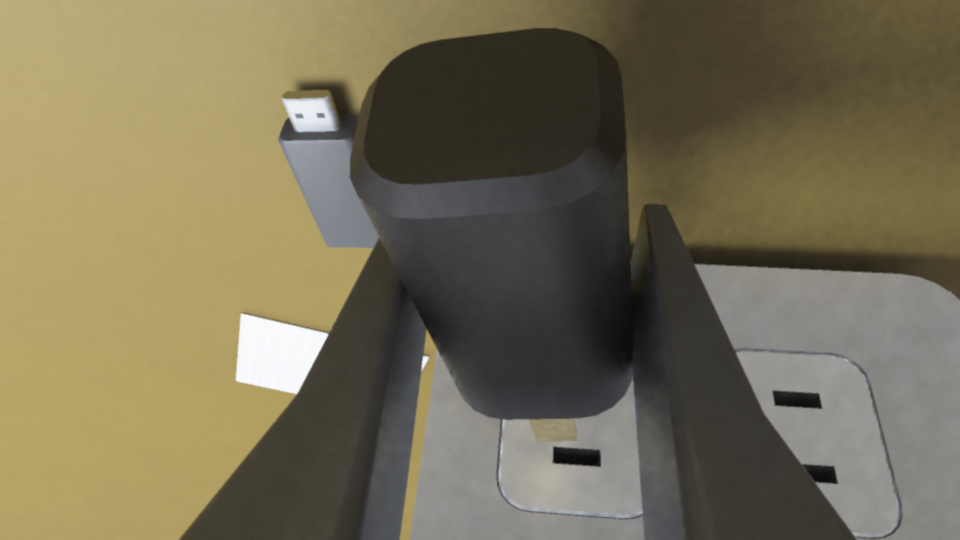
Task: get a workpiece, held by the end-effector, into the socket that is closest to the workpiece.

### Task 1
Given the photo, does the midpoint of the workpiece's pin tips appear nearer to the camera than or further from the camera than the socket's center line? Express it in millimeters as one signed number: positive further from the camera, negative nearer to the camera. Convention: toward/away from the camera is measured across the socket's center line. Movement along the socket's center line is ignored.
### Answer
0

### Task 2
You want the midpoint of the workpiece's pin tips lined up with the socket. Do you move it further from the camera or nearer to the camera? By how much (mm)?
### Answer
0 mm

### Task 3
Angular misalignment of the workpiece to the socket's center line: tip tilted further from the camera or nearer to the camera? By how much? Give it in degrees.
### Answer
Further, 4°

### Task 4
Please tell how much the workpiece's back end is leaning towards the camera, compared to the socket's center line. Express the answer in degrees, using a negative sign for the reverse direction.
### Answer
4

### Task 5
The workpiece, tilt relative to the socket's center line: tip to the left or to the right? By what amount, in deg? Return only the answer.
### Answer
Right, 8°

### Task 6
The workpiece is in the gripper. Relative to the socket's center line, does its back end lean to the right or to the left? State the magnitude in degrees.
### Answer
Left, 8°

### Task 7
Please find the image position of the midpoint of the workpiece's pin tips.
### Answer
(556, 399)

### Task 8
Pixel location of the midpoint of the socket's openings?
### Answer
(577, 420)

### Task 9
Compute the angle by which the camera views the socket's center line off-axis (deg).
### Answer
25°

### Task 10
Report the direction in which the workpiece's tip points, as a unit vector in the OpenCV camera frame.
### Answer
[0.19, 0.56, 0.81]

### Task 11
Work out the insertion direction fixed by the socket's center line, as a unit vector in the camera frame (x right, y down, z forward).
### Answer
[0.04, 0.59, 0.80]

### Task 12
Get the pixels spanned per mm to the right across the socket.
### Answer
6.1

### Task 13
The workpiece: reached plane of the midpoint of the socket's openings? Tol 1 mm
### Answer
No

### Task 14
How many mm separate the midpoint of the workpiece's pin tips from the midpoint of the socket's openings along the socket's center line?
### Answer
5 mm

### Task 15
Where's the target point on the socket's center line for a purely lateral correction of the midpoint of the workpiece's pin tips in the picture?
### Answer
(579, 405)

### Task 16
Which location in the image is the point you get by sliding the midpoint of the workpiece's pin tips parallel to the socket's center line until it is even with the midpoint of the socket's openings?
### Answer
(555, 414)

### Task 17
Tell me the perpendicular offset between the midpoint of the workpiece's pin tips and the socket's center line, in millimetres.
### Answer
4 mm

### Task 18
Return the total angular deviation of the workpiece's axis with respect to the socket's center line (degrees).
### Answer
9°
